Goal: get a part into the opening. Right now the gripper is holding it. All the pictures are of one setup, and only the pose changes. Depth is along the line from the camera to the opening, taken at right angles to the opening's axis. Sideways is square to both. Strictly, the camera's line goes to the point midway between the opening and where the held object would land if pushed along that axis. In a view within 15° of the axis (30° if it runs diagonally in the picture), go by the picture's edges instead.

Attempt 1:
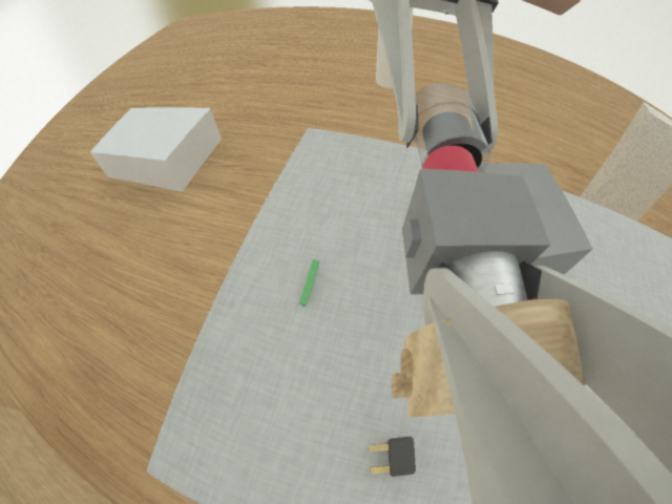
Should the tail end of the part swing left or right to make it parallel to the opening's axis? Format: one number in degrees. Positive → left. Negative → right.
+1.7

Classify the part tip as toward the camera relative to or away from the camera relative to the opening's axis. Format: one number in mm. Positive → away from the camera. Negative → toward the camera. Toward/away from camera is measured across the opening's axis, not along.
-8.5

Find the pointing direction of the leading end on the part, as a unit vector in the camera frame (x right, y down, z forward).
[-0.01, -0.87, 0.49]

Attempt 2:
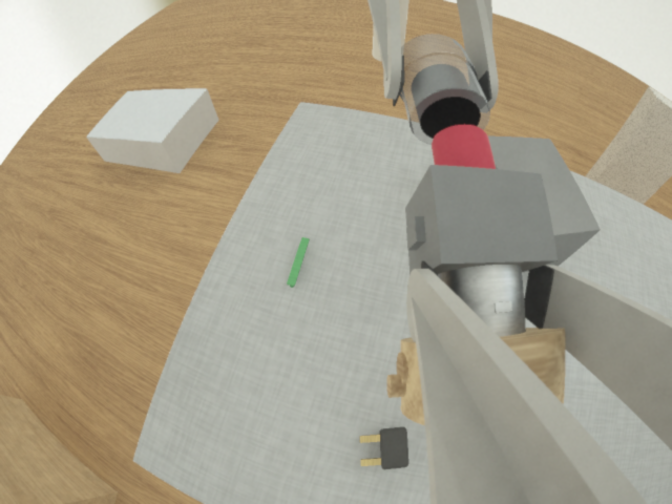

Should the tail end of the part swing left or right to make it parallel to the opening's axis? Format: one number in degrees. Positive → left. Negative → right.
-4.6

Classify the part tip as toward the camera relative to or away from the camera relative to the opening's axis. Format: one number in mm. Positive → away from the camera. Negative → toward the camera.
+3.8

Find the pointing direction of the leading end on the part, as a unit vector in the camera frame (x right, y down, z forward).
[-0.01, -0.98, 0.22]

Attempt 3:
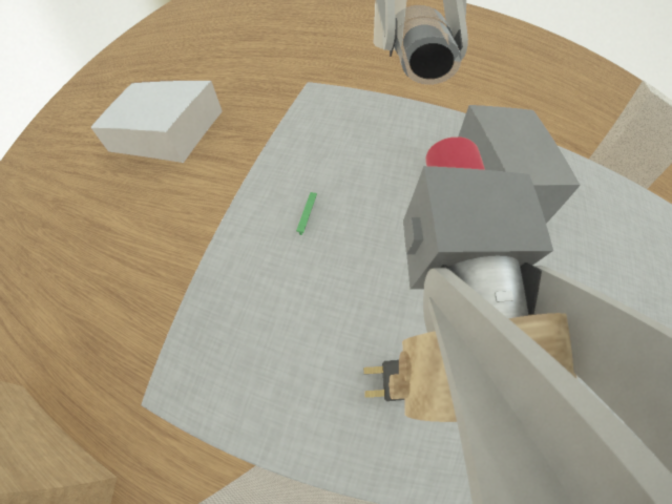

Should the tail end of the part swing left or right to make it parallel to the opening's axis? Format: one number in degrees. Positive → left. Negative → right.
+0.9

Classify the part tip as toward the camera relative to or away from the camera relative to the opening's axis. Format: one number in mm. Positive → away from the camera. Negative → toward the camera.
+0.4

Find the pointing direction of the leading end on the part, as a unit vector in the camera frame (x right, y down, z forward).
[-0.01, -0.92, 0.39]

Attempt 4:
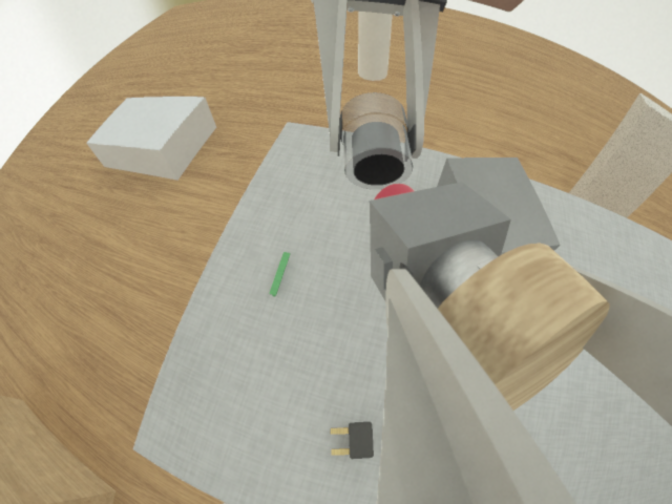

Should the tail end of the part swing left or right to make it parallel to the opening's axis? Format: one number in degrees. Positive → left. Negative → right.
+21.9

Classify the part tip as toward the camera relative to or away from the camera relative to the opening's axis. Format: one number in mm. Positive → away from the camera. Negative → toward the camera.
+1.9

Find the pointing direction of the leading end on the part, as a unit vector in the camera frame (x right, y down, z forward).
[-0.29, -0.58, 0.76]

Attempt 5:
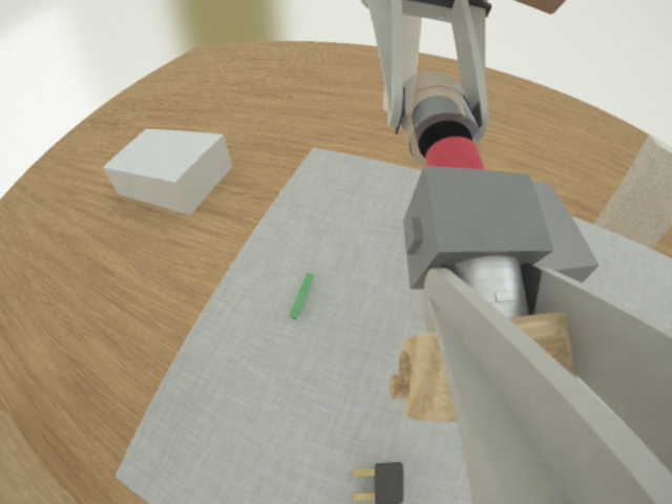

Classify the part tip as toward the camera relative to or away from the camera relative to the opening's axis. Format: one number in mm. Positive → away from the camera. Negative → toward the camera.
-2.5

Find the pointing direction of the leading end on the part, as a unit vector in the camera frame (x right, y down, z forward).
[-0.01, -0.92, 0.39]

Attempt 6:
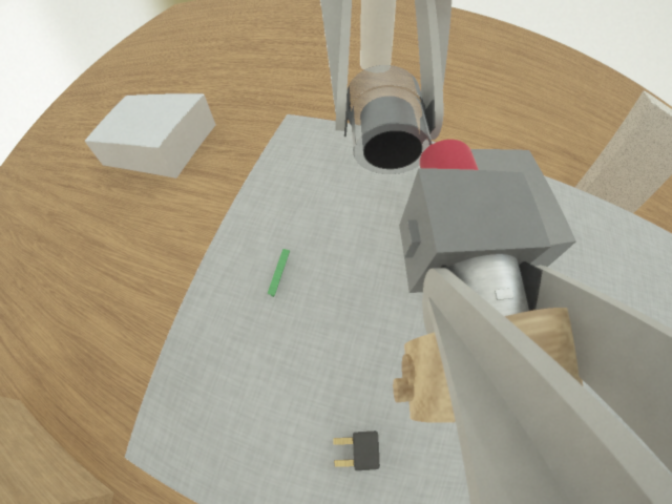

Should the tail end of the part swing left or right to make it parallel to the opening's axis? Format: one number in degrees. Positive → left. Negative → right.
+2.8

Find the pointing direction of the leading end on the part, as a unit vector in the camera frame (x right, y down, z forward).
[-0.05, -0.91, 0.42]

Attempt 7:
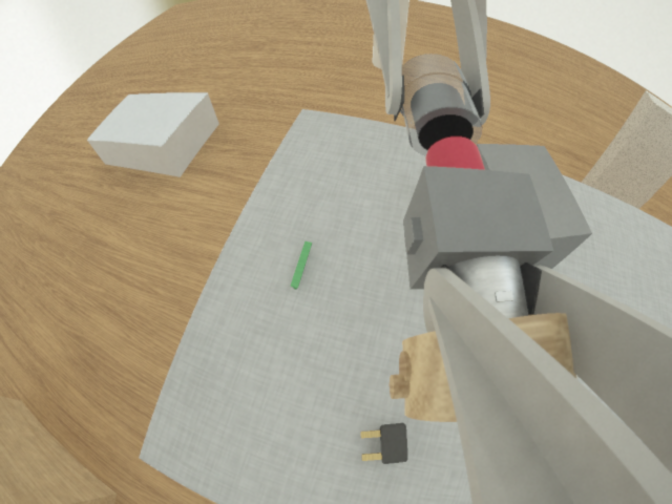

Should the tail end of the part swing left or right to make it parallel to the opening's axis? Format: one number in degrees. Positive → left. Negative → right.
0.0

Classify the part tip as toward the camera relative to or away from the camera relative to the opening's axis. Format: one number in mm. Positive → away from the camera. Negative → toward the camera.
0.0

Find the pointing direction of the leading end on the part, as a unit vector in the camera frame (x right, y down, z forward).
[-0.01, -0.92, 0.39]

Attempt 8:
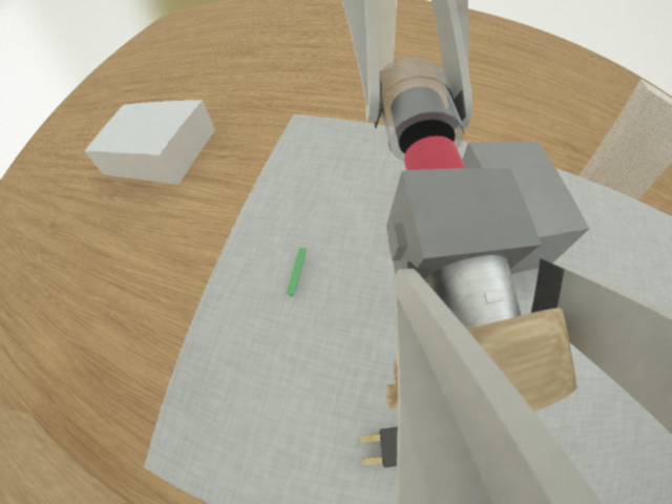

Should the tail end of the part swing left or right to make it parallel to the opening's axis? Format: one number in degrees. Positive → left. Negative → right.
+3.4

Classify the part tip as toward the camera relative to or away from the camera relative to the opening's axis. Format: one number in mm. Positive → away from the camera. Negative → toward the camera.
-0.7

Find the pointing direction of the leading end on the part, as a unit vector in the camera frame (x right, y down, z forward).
[-0.10, -0.91, 0.40]
